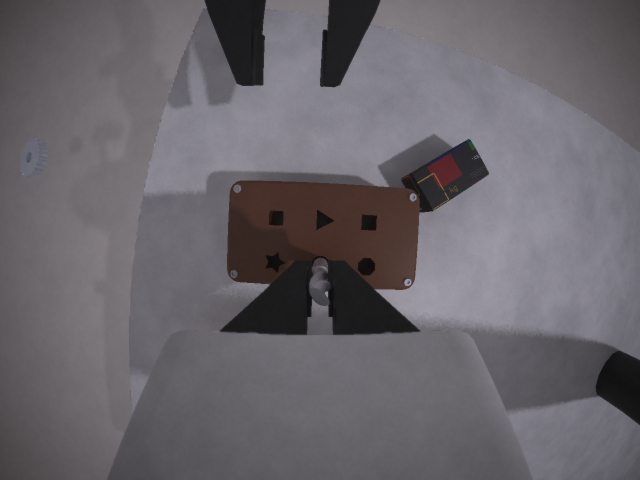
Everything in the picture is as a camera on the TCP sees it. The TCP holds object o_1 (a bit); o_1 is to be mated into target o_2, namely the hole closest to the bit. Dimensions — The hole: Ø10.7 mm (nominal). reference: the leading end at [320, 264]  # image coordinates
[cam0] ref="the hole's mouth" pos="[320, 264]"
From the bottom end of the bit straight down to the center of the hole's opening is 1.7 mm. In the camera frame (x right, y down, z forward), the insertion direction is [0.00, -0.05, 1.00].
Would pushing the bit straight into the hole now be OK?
Yes. It's lined up and straight, so guide it straight in.

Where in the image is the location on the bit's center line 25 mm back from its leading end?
[320, 271]

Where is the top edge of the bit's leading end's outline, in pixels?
[320, 258]

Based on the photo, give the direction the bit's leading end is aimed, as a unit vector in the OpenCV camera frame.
[0.01, -0.05, 1.00]

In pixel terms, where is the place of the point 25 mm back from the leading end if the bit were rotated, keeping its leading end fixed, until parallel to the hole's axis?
[320, 271]

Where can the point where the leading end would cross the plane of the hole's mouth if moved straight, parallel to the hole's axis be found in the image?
[320, 264]
